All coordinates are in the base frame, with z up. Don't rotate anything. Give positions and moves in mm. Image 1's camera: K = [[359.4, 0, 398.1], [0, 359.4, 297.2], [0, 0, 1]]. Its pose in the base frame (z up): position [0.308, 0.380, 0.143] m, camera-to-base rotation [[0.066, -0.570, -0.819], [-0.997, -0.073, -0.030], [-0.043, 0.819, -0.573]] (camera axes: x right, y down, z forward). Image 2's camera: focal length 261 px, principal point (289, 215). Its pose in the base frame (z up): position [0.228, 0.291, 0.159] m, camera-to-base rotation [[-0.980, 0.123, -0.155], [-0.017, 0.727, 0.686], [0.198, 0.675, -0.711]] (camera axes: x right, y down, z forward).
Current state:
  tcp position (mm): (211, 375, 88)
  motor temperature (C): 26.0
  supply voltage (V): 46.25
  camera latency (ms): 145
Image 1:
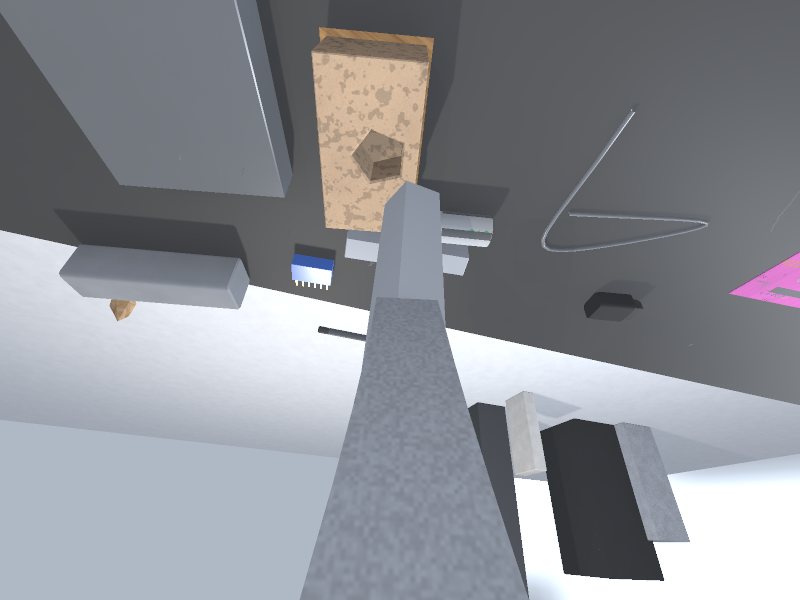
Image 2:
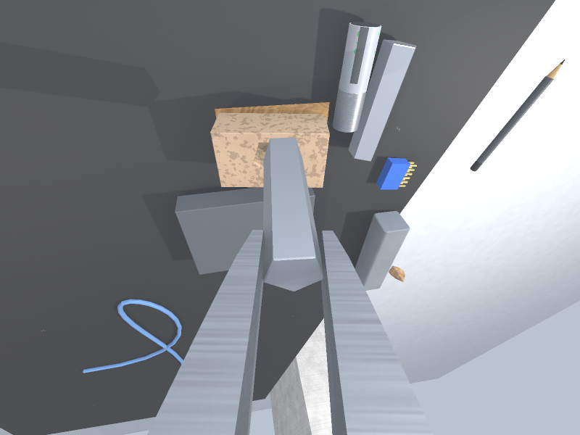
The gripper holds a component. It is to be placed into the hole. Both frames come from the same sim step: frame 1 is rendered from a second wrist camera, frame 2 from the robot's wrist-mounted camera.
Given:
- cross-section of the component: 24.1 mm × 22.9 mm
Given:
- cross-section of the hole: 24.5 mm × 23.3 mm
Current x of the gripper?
211 mm
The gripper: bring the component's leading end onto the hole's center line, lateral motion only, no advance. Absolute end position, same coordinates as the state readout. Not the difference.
(220, 392, 86)
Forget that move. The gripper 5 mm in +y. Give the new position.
(211, 380, 88)
